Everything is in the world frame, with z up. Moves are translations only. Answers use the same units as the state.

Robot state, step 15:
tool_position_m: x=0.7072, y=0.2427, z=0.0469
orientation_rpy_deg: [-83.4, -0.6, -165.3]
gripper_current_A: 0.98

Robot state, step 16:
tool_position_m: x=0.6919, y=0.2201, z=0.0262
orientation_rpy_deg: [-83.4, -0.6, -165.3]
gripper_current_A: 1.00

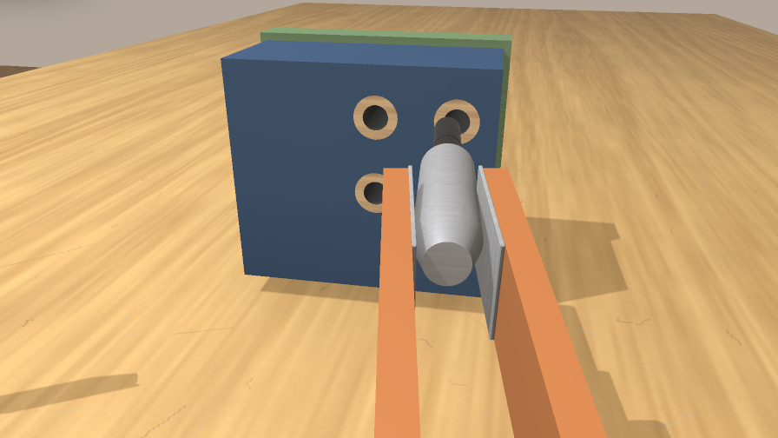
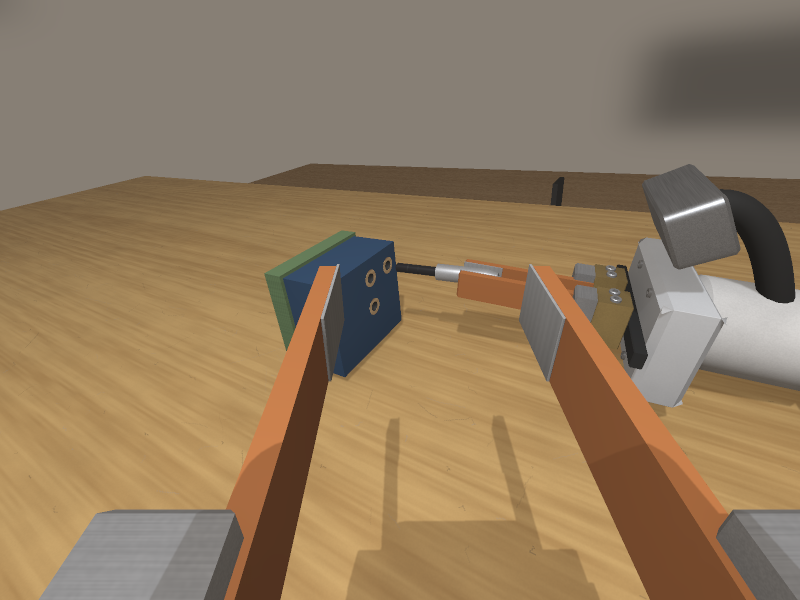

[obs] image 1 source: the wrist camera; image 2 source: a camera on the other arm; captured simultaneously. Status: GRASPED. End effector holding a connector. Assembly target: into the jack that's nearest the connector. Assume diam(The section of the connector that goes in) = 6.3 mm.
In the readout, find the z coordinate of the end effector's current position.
0.0262
